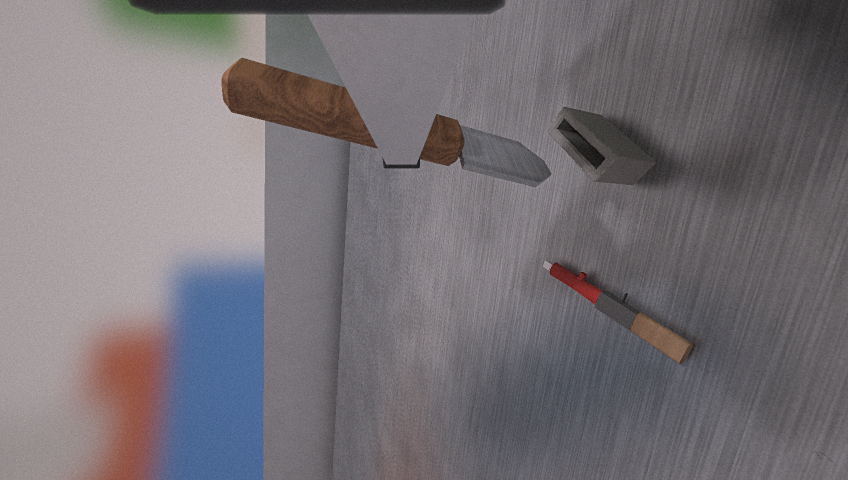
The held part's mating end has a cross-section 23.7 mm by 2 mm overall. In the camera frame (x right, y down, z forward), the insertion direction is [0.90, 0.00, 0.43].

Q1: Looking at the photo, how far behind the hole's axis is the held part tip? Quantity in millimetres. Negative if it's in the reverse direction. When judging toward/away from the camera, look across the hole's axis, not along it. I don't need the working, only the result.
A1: -9.3
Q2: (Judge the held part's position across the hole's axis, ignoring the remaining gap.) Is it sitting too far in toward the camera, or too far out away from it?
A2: Too far in toward the camera
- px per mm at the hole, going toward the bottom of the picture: 2.7
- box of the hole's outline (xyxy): [555, 118, 604, 168]
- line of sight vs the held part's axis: 57°
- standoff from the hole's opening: 22.2 mm
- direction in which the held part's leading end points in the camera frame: [0.95, 0.18, 0.25]
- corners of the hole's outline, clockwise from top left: [562, 118], [604, 158], [594, 168], [555, 128]
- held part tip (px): [547, 168]
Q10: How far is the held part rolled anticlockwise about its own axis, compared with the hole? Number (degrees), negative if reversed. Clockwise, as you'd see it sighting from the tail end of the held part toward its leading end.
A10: +1
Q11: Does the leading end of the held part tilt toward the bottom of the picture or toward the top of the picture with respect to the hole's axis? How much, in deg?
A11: down, 7°
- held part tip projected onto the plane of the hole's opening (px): [591, 173]
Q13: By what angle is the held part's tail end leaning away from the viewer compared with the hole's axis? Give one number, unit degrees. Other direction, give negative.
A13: +13
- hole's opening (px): [577, 142]
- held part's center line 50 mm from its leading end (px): [406, 130]
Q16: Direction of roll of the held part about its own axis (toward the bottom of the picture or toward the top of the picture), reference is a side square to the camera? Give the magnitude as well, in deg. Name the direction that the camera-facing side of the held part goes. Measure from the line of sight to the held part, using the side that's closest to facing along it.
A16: down, 28°
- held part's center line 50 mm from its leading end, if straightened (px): [413, 153]
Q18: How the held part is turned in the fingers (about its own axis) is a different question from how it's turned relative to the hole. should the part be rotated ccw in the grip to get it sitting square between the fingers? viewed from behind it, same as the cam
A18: no
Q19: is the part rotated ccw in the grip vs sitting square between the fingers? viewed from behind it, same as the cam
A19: yes
